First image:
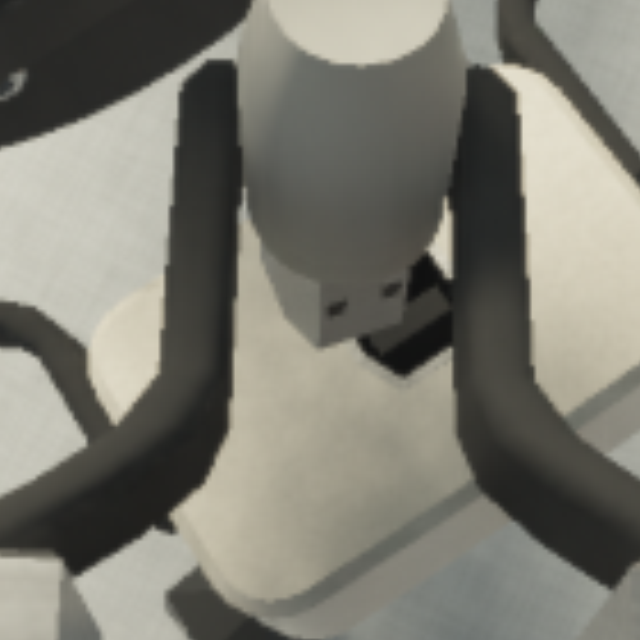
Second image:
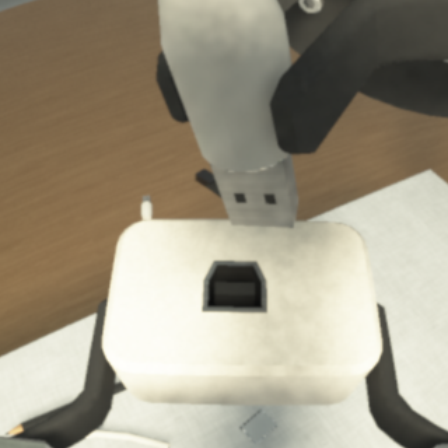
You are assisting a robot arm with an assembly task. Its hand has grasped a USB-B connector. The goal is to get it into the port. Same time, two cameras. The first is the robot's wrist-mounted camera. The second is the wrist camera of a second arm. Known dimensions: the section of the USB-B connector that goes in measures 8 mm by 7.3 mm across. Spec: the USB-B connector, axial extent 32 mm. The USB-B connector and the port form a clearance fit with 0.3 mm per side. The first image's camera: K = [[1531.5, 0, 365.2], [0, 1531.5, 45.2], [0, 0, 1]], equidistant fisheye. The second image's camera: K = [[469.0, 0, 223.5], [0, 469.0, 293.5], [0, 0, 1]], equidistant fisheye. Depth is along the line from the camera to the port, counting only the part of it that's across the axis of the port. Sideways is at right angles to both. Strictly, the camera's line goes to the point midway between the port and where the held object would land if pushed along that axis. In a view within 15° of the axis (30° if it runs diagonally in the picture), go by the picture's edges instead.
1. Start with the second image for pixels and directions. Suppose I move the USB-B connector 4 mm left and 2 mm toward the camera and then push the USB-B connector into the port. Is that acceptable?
No. Swing the USB-B connector's tail end 12 deg right, pivoting on its leading end. Twist it 11 deg counterclockwise, as seen from its tail end. Then make that move, and guide it straight in.
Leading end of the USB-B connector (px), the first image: (339, 288)
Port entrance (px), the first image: (407, 316)
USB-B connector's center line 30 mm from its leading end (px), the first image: (355, 12)
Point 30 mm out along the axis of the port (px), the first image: (348, 159)
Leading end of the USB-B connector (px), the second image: (267, 205)
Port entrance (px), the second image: (234, 285)
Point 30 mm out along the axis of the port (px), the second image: (237, 145)
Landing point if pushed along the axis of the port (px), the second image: (259, 276)
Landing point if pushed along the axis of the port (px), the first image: (376, 364)
